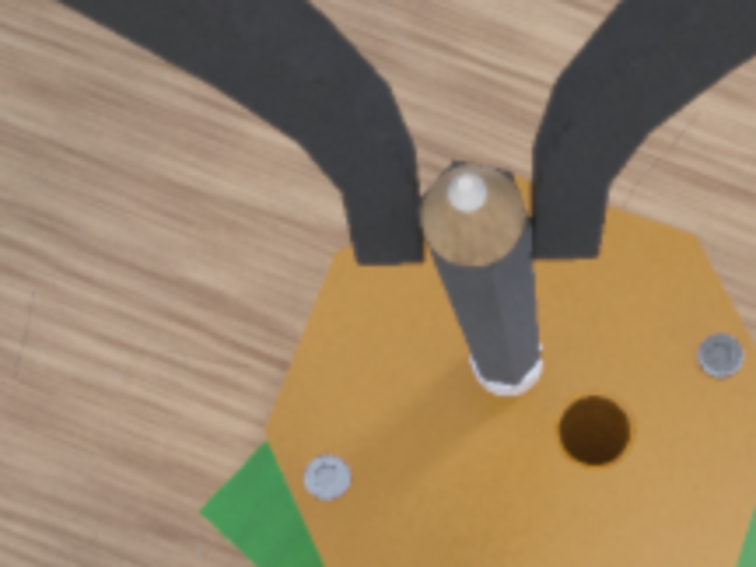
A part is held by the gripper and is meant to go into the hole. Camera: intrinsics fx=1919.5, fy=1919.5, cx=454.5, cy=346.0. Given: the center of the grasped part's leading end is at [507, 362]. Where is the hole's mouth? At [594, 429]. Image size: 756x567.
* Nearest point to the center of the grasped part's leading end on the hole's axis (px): [595, 423]
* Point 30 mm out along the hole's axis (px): [607, 367]
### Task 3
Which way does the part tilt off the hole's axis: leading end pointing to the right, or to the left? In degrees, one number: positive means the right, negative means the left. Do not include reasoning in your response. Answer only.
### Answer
1
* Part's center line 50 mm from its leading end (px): [496, 316]
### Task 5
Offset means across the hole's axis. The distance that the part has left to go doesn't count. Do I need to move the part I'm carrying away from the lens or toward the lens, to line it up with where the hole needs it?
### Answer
I need to move it toward the lens.
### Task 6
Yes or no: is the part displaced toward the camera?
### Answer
No
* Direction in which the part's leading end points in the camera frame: [0.05, 0.11, 0.99]
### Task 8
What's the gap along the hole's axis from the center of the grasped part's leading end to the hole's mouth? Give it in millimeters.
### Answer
Unclear when looking along the axis: roughly 0 to 25 mm. A look from the side would settle it.
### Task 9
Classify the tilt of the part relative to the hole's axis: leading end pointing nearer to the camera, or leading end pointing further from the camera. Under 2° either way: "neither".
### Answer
Further
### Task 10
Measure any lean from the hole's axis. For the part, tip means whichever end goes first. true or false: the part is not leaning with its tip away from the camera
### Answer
false
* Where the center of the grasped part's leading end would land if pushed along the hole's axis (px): [507, 368]
